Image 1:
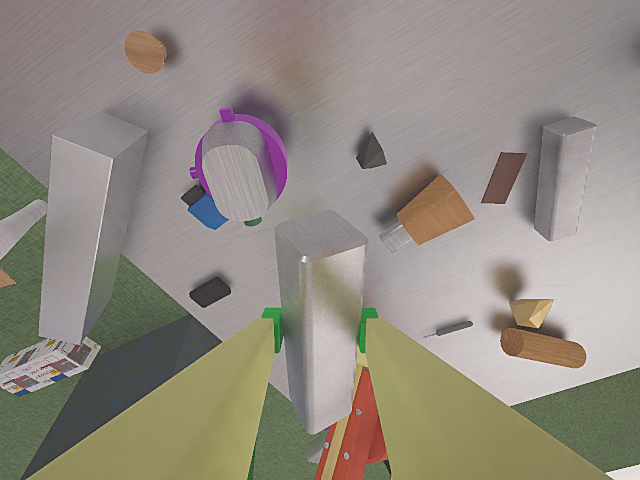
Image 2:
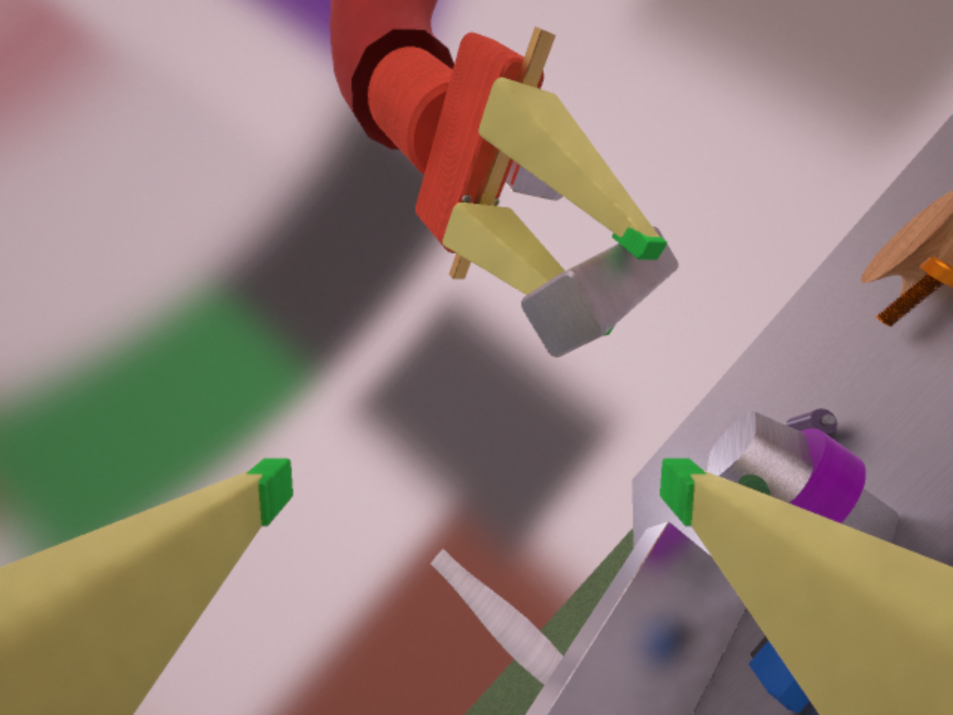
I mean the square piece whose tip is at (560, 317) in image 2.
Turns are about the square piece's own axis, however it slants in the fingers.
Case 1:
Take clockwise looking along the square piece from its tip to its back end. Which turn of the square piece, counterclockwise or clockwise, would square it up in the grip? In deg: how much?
Counterclockwise, 29 degrees
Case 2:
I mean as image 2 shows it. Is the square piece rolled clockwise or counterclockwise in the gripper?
Clockwise
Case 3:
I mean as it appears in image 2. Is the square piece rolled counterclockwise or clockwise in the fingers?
Clockwise
